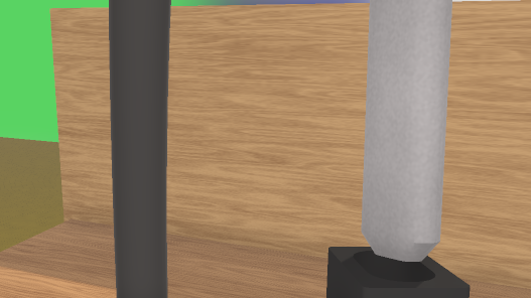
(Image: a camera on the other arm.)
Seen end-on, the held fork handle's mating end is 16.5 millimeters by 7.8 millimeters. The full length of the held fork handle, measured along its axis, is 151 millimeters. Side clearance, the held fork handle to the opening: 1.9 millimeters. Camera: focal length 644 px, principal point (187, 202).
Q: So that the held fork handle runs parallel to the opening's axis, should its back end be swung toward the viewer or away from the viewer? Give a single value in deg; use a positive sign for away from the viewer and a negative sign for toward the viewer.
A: -4
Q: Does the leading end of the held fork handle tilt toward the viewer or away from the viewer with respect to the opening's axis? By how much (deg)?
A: toward, 4°
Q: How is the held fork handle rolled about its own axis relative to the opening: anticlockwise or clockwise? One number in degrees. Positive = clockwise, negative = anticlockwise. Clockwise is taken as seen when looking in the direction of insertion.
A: -27
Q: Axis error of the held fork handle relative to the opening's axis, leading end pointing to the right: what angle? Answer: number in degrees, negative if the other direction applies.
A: 1
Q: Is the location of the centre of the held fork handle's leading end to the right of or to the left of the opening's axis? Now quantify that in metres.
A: right, 0.0010 m
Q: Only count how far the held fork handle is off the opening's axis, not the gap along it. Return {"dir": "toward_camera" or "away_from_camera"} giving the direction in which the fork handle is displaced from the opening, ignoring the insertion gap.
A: {"dir": "away_from_camera"}
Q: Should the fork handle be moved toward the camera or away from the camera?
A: toward the camera
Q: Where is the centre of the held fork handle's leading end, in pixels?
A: (398, 256)
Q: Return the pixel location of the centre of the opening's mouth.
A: (392, 264)
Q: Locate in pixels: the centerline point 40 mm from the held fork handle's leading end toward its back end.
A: (407, 39)
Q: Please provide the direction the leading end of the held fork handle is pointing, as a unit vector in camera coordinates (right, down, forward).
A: [-0.01, 0.99, 0.11]
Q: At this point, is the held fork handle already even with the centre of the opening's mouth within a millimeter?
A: yes
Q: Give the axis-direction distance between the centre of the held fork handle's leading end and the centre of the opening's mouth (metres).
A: 0.0005 m
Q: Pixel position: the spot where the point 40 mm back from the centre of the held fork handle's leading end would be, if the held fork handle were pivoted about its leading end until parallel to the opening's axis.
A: (412, 37)
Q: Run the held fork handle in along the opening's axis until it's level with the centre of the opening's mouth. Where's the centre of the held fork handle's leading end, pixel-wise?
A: (397, 259)
